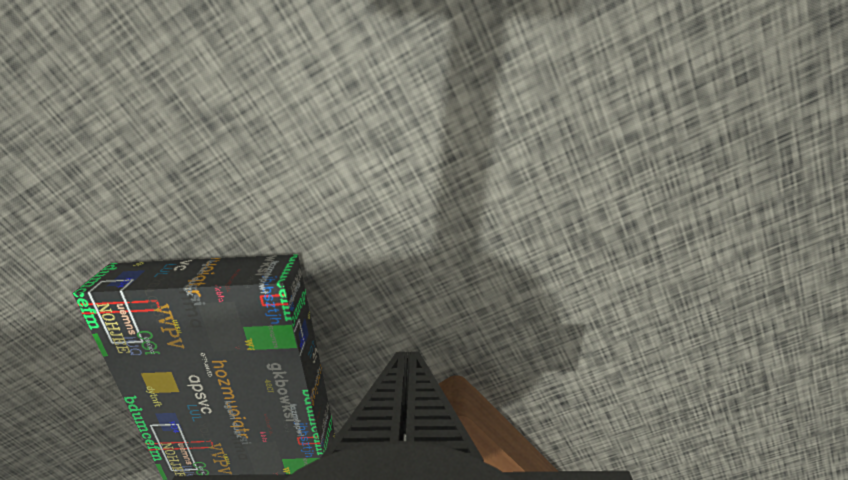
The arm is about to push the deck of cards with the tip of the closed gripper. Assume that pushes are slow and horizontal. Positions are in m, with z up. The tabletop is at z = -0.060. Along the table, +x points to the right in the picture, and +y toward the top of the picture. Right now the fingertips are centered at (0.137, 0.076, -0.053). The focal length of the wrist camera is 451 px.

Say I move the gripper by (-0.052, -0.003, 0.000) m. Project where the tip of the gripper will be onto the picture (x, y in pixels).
(263, 372)

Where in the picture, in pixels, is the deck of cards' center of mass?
(226, 379)

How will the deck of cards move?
It slides along with almost no turn.

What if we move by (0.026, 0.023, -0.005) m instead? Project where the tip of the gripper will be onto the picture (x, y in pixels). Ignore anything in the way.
(483, 305)
